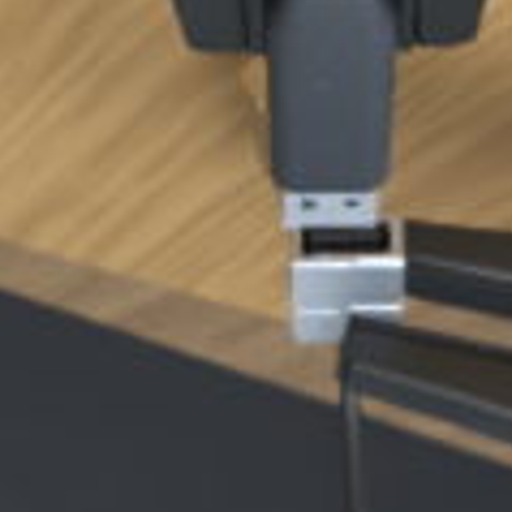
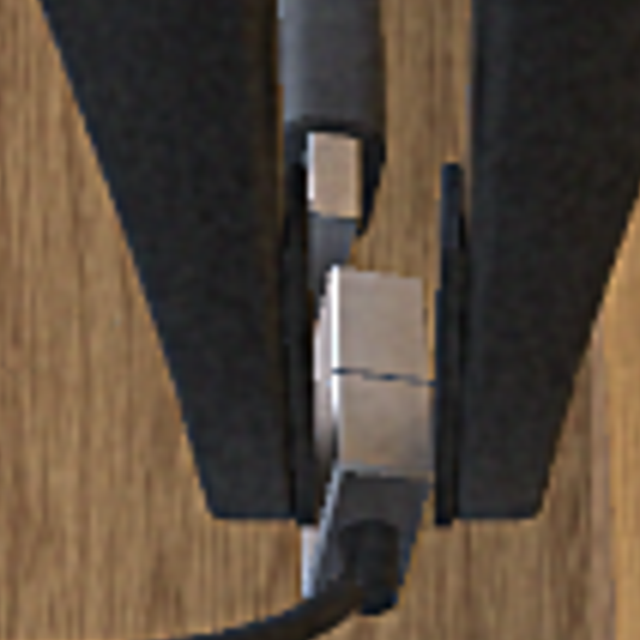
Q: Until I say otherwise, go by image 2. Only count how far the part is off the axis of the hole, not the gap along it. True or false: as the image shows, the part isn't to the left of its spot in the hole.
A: False
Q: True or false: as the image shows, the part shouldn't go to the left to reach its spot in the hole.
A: True
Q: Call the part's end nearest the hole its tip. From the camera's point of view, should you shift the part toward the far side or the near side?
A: The near side
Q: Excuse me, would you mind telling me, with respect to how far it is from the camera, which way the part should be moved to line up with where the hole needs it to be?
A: Nearer the camera
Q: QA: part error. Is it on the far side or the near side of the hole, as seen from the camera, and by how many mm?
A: Far side, 1 mm
